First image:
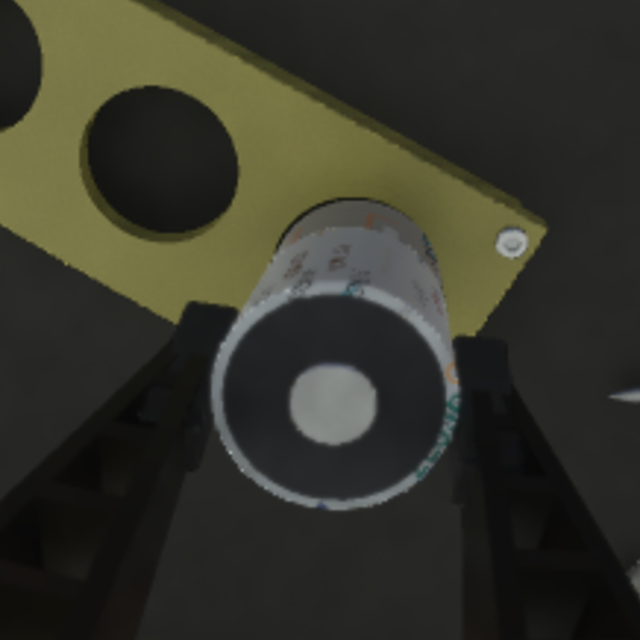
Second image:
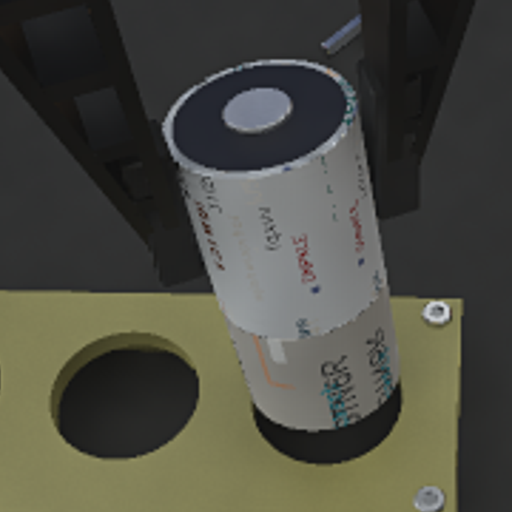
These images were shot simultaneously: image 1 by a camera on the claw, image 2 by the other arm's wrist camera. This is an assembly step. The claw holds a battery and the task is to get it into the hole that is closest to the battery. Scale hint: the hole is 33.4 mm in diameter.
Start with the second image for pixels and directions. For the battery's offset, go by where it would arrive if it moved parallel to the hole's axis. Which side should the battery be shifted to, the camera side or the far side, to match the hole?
The camera side, 1.7 mm.
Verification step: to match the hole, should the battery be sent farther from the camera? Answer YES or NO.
NO
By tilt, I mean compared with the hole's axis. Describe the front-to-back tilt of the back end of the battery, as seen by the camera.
Leaning away from the camera
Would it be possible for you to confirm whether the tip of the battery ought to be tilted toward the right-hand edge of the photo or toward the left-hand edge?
It ought to be tilted toward the left-hand edge.
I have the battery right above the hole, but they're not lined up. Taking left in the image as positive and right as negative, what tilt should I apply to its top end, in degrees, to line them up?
-3°
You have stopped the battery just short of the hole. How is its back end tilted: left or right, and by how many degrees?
Left, 3°
